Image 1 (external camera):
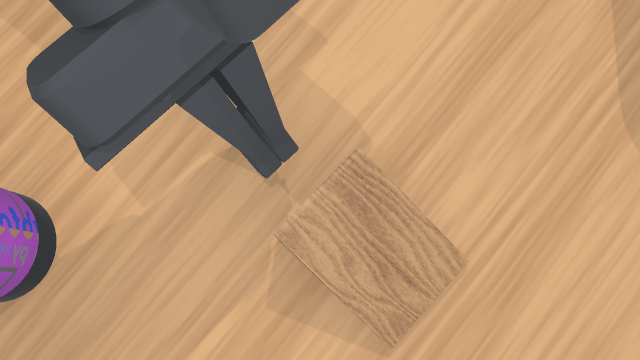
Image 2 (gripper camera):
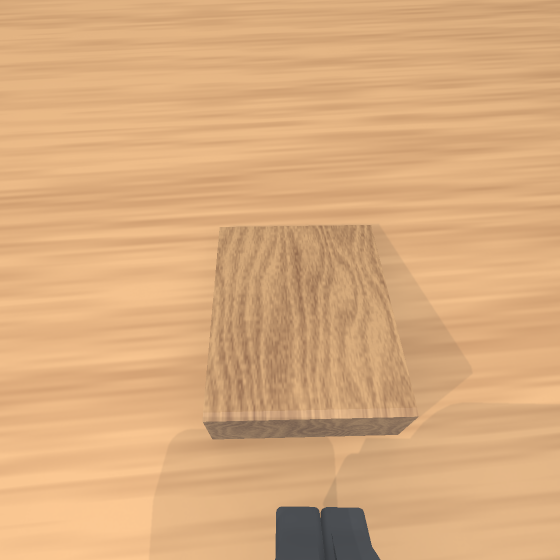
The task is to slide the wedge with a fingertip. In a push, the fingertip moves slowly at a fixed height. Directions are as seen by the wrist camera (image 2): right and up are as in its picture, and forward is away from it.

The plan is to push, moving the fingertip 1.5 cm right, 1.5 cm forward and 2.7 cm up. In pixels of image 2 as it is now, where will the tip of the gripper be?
(374, 381)

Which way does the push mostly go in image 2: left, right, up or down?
up

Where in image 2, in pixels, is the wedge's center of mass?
(302, 339)

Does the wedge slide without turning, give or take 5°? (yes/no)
no
